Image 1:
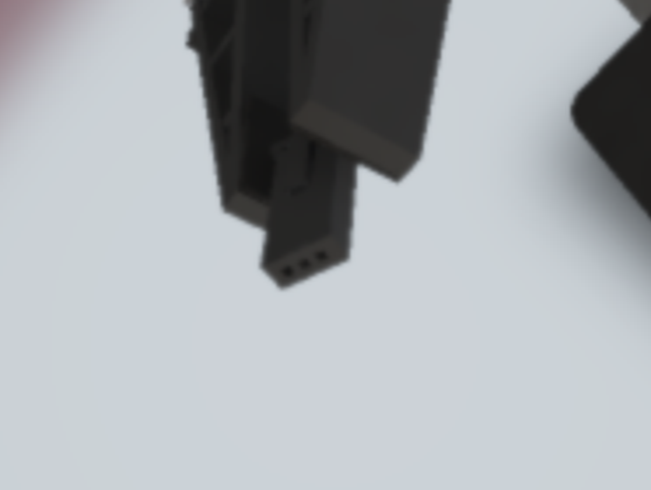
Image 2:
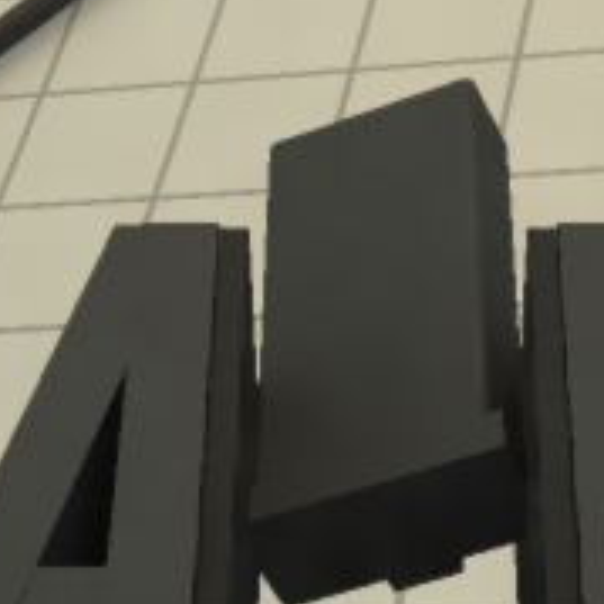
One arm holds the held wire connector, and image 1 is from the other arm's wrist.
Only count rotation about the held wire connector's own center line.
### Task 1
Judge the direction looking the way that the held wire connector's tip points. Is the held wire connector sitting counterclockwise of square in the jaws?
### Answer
Yes

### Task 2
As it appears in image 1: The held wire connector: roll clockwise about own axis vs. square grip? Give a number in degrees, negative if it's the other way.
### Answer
23.4

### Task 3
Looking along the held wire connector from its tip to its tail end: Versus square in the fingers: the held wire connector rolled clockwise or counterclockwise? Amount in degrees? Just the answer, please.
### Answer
Clockwise, 23.4 degrees

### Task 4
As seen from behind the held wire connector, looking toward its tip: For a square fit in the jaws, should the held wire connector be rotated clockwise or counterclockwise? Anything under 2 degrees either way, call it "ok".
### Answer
Clockwise
